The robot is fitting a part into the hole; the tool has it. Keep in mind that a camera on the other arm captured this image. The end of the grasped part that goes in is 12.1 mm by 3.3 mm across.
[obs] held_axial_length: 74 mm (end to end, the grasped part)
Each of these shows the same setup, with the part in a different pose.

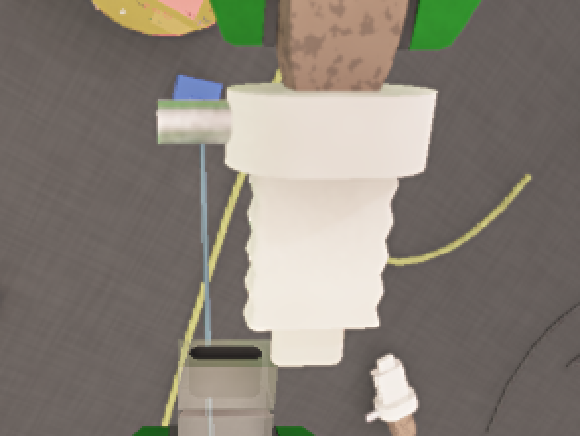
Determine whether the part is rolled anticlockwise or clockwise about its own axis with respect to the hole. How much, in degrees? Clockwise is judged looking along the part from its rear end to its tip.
3 degrees anticlockwise
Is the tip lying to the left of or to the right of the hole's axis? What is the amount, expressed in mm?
14 mm right
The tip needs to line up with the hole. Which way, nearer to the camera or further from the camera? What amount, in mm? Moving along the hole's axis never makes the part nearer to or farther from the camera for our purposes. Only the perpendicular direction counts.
5 mm further
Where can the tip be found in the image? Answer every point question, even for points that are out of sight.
(305, 360)
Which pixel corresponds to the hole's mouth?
(226, 353)
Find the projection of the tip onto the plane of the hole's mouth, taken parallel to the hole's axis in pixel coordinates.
(304, 375)

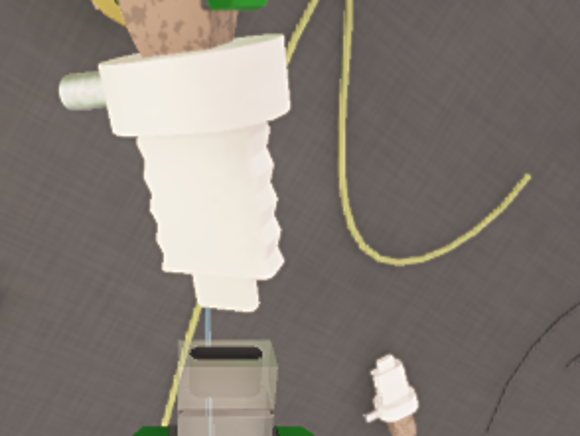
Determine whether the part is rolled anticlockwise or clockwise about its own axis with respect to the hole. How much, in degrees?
28 degrees clockwise
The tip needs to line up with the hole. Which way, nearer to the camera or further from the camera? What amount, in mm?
3 mm nearer
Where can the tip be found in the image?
(227, 304)
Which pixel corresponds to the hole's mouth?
(226, 353)
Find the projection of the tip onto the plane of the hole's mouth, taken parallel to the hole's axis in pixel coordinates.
(226, 342)

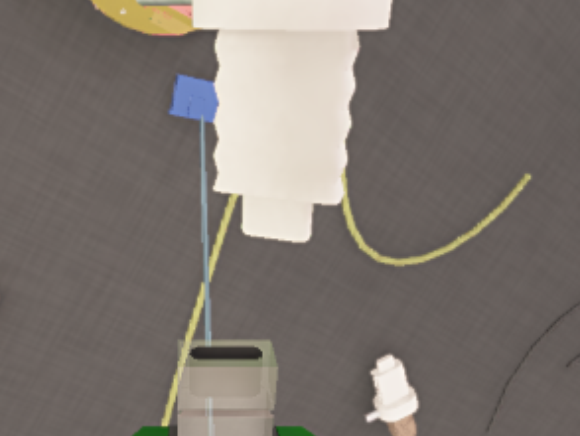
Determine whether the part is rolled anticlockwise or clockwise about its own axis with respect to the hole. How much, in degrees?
23 degrees clockwise
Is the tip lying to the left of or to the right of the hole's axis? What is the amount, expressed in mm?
8 mm right
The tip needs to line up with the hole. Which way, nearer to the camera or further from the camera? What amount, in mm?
6 mm nearer
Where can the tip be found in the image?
(275, 235)
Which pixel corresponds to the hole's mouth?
(226, 353)
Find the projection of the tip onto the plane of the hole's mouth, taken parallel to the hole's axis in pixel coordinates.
(267, 339)

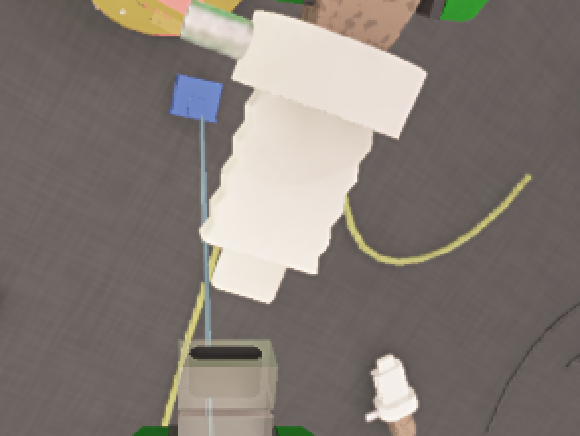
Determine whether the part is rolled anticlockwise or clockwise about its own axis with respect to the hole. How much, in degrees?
4 degrees anticlockwise
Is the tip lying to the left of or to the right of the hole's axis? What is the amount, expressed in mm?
2 mm right
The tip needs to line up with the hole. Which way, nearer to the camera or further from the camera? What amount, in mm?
4 mm nearer
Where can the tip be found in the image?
(241, 292)
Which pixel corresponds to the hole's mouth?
(226, 353)
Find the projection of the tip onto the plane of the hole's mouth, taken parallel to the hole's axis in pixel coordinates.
(239, 343)

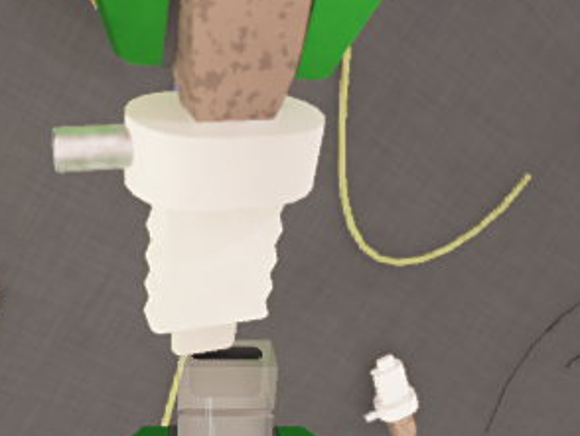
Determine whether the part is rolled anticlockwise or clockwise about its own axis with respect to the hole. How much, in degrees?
17 degrees anticlockwise
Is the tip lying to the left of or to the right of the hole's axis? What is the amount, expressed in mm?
4 mm left
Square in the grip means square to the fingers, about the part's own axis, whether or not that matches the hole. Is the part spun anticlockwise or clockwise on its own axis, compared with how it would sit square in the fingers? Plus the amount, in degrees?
1 degree anticlockwise
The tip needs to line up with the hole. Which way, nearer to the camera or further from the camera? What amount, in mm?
1 mm nearer
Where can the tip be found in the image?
(202, 345)
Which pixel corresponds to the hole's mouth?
(226, 353)
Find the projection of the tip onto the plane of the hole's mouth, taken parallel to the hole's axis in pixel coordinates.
(202, 347)

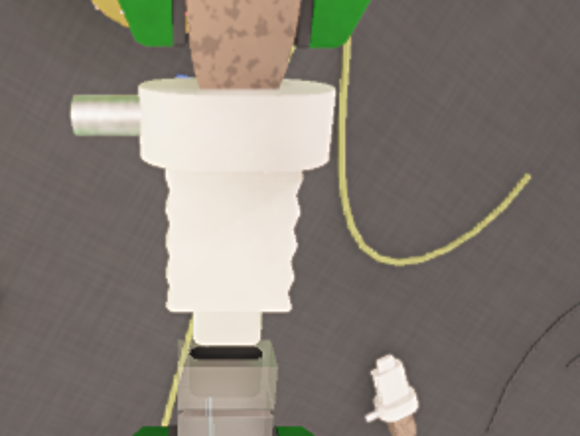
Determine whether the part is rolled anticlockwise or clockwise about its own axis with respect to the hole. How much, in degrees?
0 degrees
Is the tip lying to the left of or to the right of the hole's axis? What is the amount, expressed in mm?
0 mm
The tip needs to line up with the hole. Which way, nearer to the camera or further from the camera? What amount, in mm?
0 mm
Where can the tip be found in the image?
(226, 340)
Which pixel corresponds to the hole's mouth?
(226, 353)
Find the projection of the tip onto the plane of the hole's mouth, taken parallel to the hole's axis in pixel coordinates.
(226, 353)

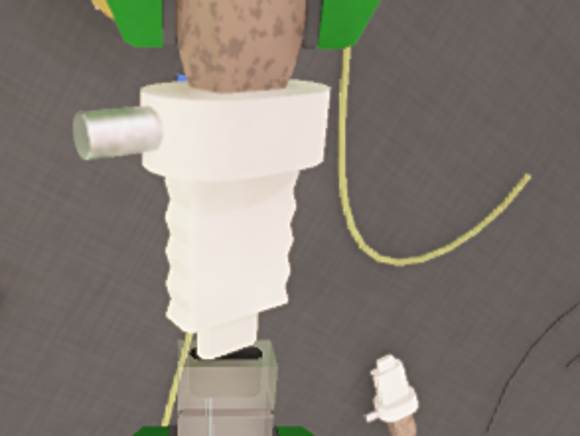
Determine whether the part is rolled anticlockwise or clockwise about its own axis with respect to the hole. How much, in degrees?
31 degrees anticlockwise
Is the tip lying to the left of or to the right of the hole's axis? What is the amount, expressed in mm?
0 mm
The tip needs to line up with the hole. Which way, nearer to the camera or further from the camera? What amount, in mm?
2 mm further
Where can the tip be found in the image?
(227, 347)
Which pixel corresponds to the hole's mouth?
(226, 353)
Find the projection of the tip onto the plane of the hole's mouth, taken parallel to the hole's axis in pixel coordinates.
(226, 360)

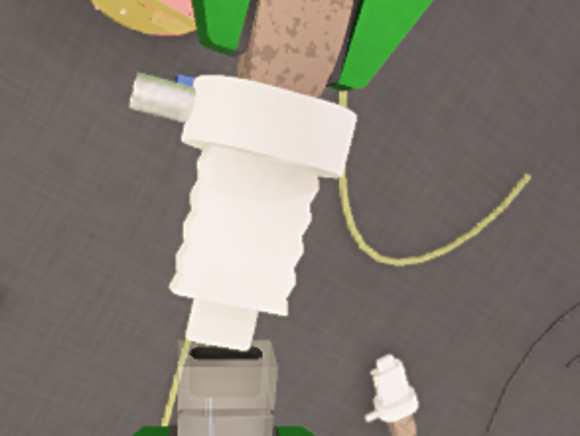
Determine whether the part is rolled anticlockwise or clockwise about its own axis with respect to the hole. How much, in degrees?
6 degrees anticlockwise
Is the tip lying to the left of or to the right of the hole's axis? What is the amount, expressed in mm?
2 mm left
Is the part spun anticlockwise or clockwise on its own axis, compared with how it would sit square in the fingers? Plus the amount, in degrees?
6 degrees clockwise
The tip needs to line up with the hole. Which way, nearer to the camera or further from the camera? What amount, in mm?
0 mm
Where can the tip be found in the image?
(217, 343)
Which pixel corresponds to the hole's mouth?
(226, 353)
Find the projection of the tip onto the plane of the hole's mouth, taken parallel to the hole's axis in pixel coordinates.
(217, 351)
